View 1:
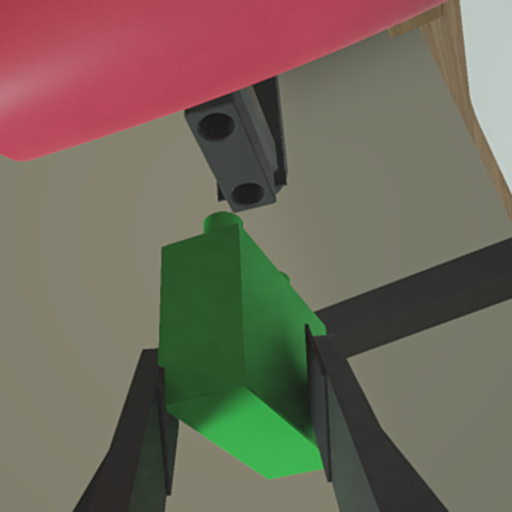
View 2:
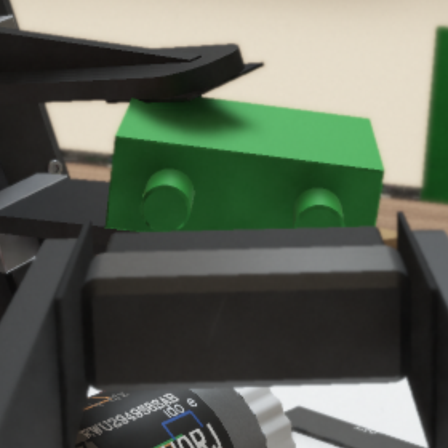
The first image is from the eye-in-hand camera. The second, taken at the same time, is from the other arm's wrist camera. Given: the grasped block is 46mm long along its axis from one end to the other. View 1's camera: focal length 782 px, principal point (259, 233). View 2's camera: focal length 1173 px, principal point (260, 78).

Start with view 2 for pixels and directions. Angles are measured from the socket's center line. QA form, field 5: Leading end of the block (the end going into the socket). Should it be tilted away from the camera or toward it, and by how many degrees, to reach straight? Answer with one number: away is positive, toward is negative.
-2°
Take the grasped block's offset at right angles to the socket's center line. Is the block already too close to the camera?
No
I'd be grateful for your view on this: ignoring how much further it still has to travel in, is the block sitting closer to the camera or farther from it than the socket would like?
farther
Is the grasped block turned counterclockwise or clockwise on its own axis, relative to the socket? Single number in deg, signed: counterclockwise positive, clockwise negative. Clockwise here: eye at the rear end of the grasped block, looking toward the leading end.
9
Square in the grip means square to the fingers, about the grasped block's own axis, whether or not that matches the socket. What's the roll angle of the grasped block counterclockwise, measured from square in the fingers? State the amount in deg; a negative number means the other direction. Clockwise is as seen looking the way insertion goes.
24
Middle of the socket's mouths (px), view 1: (233, 163)
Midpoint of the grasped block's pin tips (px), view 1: (248, 251)
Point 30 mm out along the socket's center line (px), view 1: (240, 255)
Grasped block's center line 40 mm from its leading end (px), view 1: (256, 411)
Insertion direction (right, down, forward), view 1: [-0.08, -0.79, 0.61]
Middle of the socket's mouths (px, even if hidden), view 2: (245, 270)
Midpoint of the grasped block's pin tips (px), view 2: (242, 220)
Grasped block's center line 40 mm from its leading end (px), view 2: (247, 151)
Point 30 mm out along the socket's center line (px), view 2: (244, 208)
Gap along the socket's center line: 29.7 mm
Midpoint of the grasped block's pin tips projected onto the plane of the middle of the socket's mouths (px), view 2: (243, 283)
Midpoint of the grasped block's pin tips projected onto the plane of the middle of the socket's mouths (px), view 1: (240, 160)
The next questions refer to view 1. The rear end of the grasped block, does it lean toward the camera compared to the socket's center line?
No
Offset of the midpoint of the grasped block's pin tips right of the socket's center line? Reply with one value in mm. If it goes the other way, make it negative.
1.9
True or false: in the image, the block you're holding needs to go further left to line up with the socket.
True
